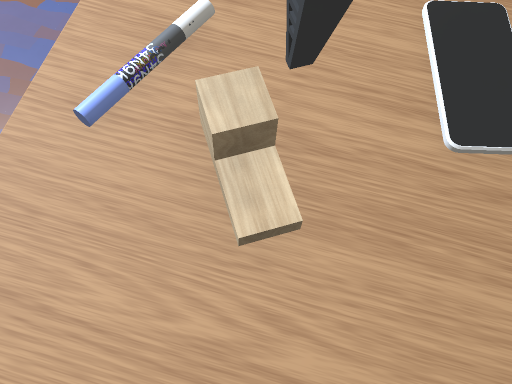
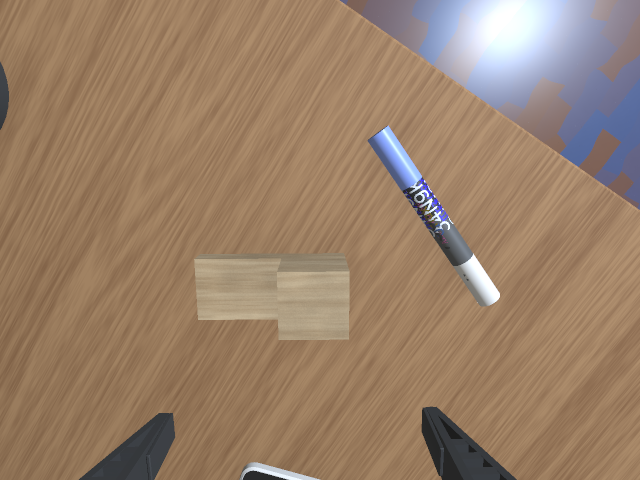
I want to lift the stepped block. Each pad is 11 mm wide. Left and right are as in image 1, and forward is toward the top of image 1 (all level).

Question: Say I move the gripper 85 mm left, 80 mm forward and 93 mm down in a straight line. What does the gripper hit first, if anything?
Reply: Nothing
